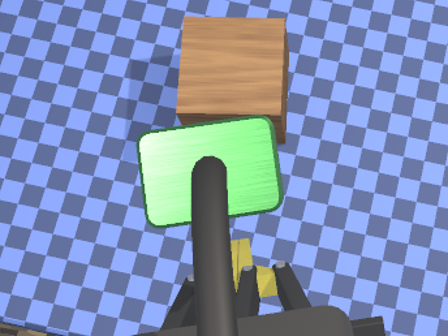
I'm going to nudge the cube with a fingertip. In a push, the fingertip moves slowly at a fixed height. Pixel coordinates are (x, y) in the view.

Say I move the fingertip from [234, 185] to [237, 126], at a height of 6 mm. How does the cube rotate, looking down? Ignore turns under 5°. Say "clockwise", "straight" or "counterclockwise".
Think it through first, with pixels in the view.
In the view, it goes mostly up.
The center of mass is at [235, 81]. Projected to the push's height, it's at [239, 94].
The push's line passes through the center of mass.
Pushing up, through the center of mass, slides it with almost no turn.
Answer: straight
